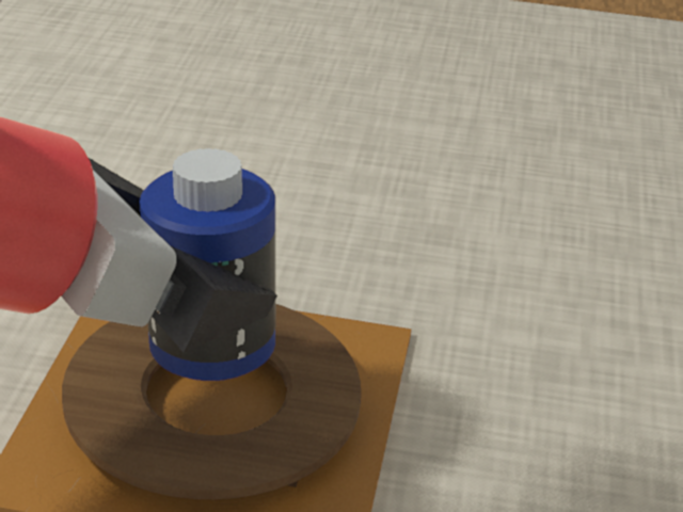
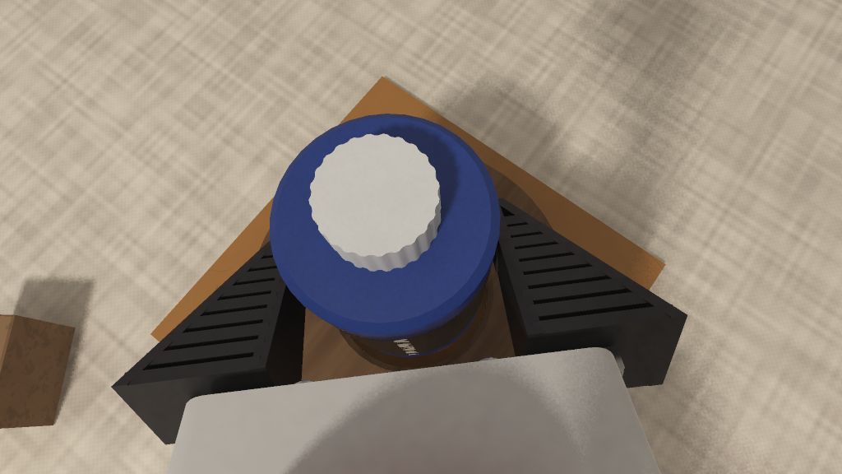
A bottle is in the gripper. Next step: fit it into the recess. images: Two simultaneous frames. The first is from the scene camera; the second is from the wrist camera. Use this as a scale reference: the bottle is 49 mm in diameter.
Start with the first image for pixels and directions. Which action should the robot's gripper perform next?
It's lined up and straight, so guide it straight in.
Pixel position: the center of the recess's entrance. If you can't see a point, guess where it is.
(216, 383)
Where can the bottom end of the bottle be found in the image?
(212, 344)
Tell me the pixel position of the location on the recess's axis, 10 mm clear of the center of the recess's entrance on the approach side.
(216, 364)
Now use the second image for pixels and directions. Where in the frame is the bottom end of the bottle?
(409, 281)
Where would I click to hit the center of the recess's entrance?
(411, 288)
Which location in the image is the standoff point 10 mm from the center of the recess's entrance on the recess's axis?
(410, 283)
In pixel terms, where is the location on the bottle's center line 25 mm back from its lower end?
(401, 263)
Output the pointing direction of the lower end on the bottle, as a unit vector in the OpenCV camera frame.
[0.06, 0.28, 0.96]
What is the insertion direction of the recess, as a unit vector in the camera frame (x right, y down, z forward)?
[0.02, 0.30, 0.95]
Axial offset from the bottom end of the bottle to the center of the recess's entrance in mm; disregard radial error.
20 mm
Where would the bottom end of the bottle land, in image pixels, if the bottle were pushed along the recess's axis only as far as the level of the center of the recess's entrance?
(411, 293)
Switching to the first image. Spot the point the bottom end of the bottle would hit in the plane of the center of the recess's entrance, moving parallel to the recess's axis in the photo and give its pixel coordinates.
(212, 384)
